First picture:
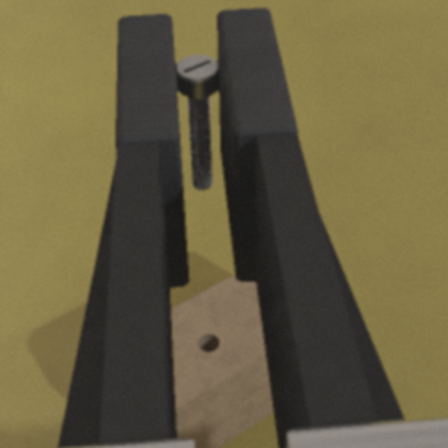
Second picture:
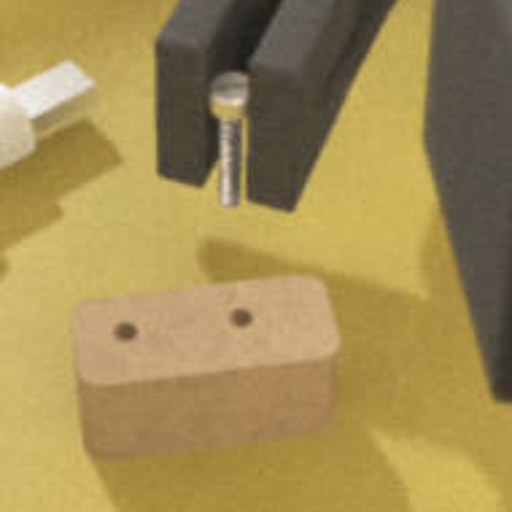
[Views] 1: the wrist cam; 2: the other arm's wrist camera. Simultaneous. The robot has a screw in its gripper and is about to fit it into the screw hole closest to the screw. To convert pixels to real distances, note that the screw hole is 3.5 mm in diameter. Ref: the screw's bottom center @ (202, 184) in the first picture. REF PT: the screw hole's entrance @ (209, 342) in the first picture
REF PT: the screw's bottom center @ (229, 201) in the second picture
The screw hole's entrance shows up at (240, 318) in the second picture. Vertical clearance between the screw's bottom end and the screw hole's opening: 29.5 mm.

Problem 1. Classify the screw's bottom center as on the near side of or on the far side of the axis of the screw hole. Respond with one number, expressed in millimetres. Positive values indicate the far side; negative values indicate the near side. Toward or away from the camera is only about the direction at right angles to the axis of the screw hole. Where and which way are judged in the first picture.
+5.2
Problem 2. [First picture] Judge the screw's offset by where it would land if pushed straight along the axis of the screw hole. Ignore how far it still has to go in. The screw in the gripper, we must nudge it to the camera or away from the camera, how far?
To the camera, 5.2 mm.
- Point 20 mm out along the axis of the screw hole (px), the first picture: (205, 257)
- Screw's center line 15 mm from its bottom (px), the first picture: (198, 100)
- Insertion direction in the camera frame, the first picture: [0.02, 0.78, 0.63]
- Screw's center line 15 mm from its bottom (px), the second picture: (231, 118)
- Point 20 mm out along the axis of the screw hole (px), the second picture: (243, 223)
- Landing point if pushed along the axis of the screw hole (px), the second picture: (226, 344)
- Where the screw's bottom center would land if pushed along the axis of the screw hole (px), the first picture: (208, 315)
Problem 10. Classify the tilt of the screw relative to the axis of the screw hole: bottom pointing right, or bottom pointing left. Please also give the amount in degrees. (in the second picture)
0°
